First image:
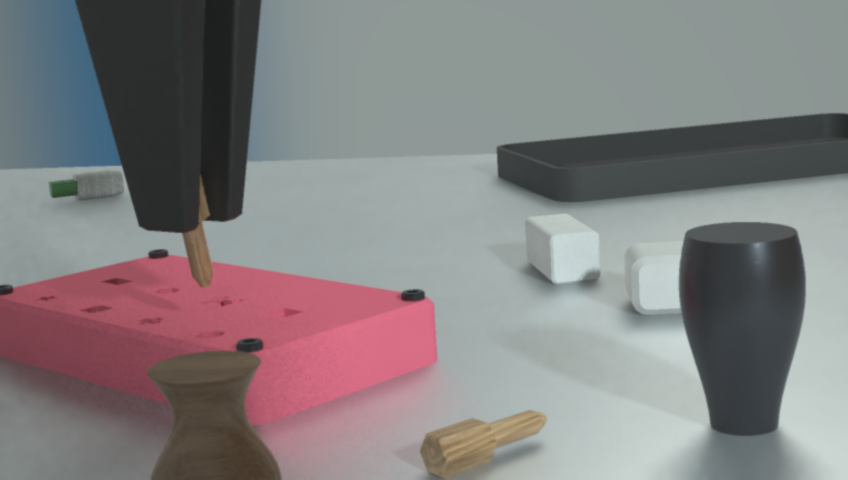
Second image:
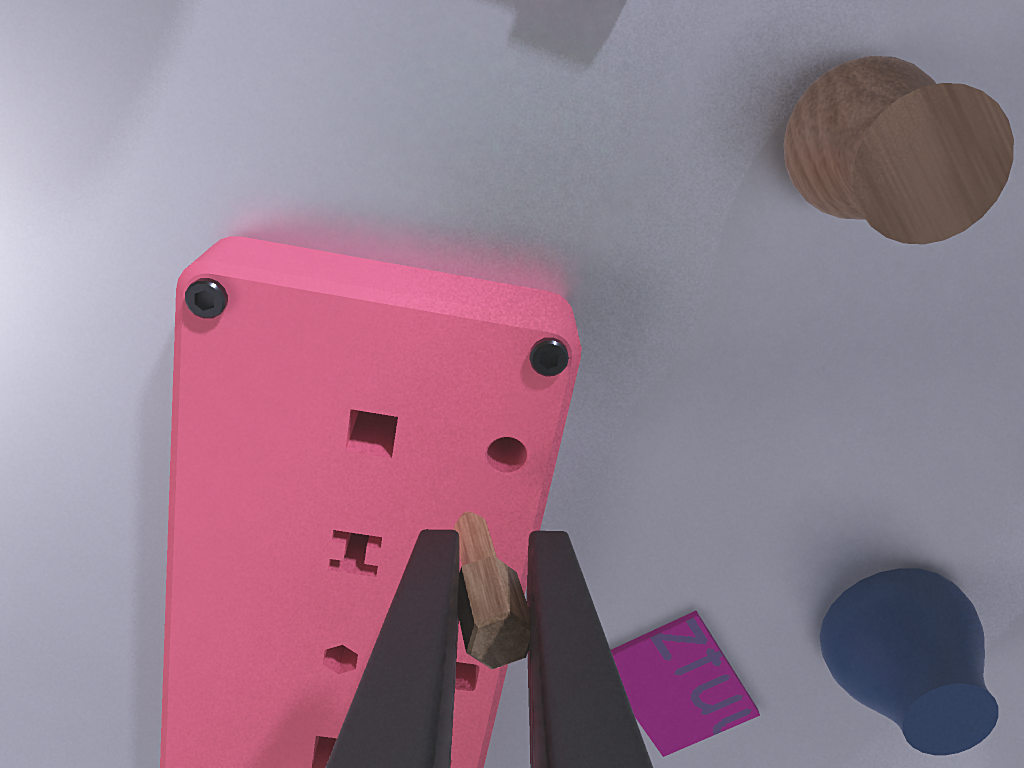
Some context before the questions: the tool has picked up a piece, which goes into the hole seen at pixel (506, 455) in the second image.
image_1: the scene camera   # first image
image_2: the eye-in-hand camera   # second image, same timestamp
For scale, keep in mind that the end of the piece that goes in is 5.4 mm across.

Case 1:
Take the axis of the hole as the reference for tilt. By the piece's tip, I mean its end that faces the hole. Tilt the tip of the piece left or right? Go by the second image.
Right
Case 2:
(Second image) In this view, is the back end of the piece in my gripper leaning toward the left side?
No
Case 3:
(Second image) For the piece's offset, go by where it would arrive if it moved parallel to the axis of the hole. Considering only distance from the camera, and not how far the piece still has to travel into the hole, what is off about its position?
It is too far from the camera
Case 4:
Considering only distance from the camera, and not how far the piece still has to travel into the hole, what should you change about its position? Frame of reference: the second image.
Move it closer to the camera
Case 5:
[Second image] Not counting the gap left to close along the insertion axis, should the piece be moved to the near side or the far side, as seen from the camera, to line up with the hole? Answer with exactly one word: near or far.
near
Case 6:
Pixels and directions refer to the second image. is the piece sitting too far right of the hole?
no
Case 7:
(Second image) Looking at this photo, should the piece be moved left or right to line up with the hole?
It should be moved right.
